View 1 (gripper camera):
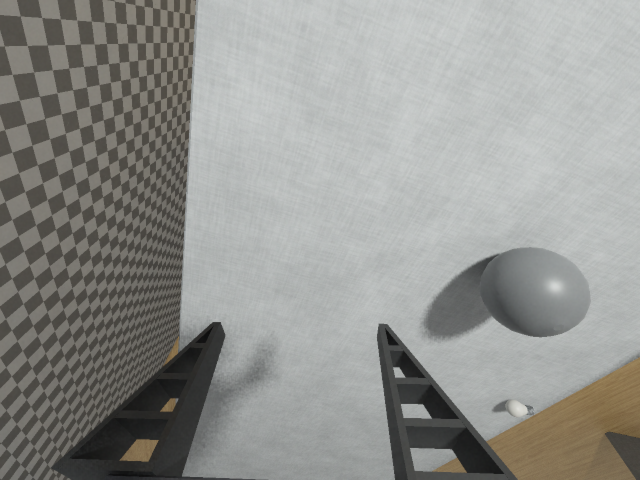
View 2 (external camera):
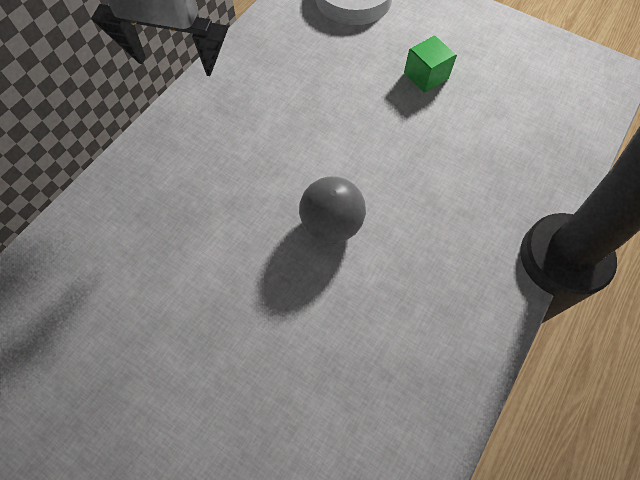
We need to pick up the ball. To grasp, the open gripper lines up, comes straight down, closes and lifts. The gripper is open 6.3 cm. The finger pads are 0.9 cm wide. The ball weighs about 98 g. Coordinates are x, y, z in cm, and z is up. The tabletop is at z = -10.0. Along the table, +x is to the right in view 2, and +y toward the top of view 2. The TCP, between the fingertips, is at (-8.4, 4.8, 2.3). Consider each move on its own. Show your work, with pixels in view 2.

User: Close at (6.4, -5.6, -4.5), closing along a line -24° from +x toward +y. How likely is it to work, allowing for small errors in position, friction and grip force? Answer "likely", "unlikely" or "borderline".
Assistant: Open fingertips: (303, 188) and (363, 211)
Their height above the table: 5.5 cm
Way in: clear.
The fingers overlap it by 1.2 cm from their tips.
They meet a corner or a slope.
That's too steep for friction to hold.
Answer: unlikely

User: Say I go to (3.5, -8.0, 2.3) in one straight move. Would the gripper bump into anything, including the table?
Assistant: Path of the gripper's tip: (176, 66) to (301, 185)
Height above the table: 12.3 cm to 12.3 cm
Nothing is in the way.
Answer: No

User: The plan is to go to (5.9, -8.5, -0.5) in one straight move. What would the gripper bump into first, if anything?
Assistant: Path of the gripper's tip: (176, 66) to (330, 207)
Height above the table: 12.3 cm to 9.5 cm
Nothing is in the way.
Answer: Nothing
